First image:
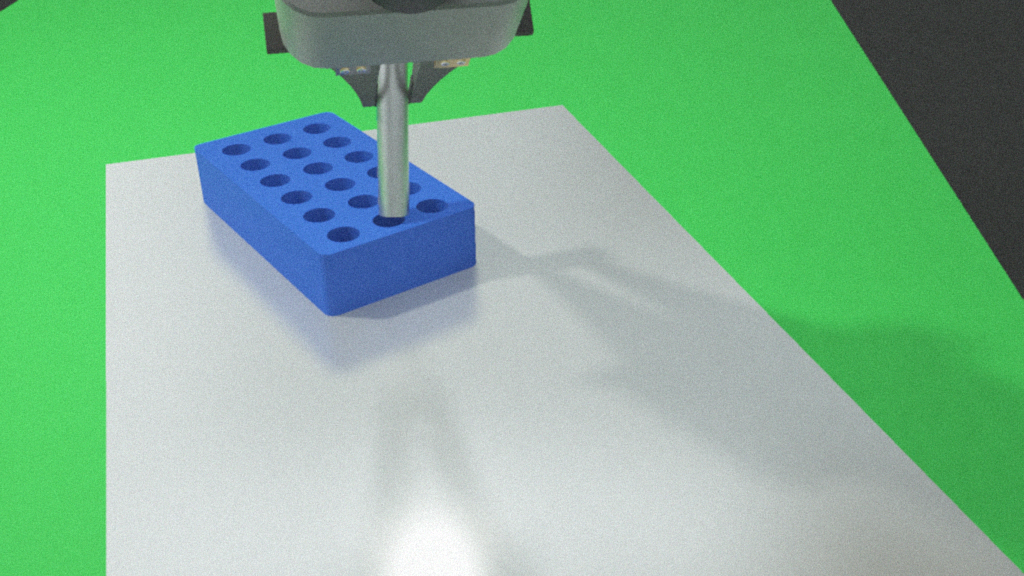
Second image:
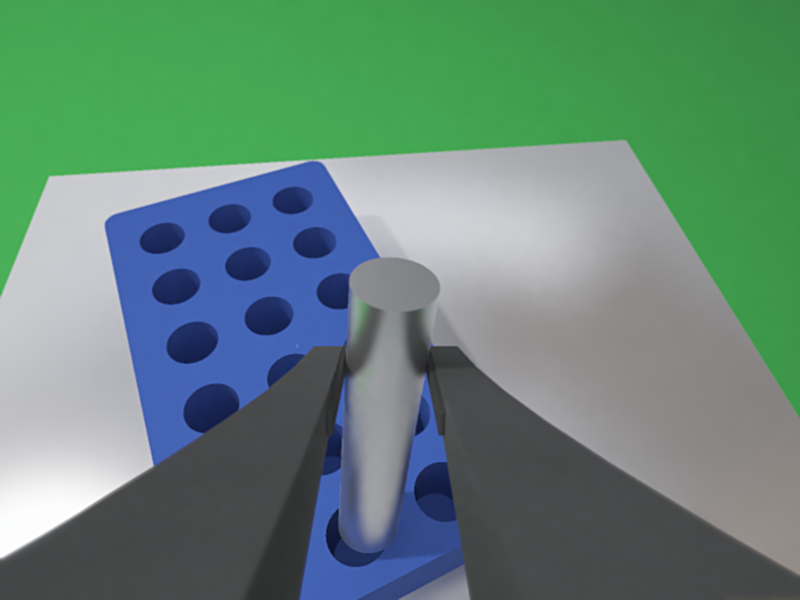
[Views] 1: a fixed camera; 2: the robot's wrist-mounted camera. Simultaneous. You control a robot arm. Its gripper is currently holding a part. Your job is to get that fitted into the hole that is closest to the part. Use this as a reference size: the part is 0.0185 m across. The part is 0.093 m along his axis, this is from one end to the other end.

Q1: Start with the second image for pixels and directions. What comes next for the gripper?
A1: Tilt the part's tail end 4 deg left and 14 deg down in the image, pivoting on its lower end. Move the part 3 mm left and 2 mm down in the image. Then slide it straight in.
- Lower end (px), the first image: (394, 213)
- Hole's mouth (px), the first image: (388, 219)
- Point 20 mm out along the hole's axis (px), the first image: (386, 189)
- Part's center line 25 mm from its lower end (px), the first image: (393, 172)
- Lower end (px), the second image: (368, 523)
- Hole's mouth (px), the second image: (357, 532)
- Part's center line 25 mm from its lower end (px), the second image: (373, 476)
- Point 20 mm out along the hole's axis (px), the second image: (354, 514)
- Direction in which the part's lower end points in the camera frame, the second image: [-0.09, 0.78, 0.62]
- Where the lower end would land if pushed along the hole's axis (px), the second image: (368, 526)
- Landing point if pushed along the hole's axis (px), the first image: (394, 217)
